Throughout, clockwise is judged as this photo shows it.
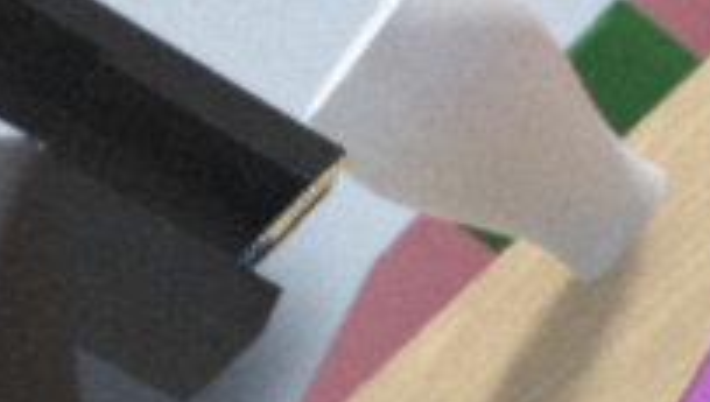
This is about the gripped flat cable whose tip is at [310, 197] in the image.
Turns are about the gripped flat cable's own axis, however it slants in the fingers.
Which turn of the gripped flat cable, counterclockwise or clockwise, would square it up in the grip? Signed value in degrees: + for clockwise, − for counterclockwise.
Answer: -16
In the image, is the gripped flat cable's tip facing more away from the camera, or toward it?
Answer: Toward
